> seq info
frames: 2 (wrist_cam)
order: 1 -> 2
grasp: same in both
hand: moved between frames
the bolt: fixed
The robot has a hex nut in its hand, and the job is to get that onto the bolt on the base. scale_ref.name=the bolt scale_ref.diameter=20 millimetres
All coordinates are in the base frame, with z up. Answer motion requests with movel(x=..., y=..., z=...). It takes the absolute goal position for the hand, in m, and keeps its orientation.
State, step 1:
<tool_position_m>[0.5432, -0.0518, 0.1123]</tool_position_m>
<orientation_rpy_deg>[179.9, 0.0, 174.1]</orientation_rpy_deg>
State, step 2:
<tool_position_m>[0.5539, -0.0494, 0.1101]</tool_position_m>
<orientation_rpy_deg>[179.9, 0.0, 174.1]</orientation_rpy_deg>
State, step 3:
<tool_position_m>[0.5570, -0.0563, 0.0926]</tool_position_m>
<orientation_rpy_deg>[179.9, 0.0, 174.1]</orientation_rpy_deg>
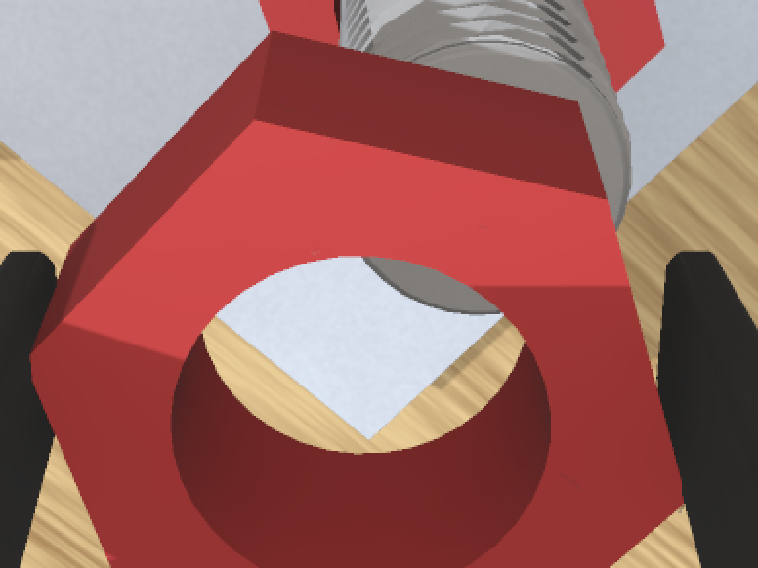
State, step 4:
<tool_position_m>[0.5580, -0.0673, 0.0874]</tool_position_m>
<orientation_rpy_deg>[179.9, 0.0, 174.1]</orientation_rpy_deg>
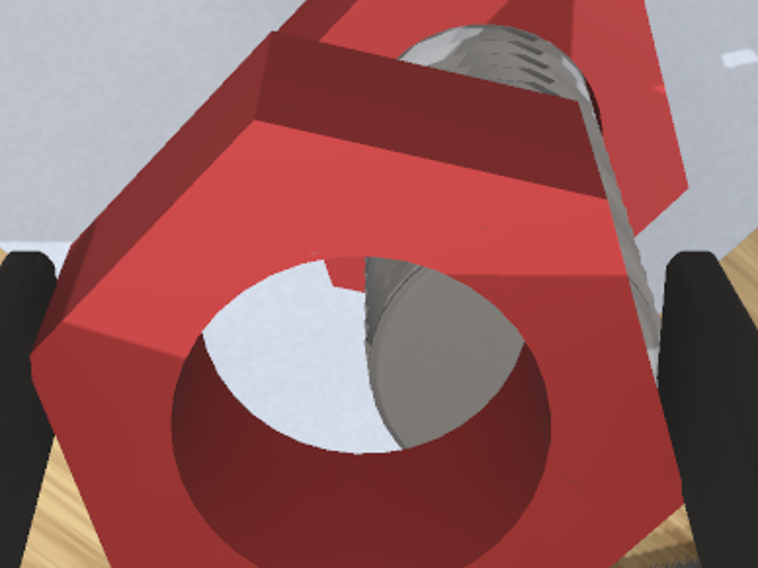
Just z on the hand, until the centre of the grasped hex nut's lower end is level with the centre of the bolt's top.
movel(x=0.5580, y=-0.0673, z=0.0841)
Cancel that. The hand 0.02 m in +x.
movel(x=0.5780, y=-0.0673, z=0.0874)
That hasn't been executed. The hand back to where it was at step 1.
movel(x=0.5432, y=-0.0518, z=0.1123)
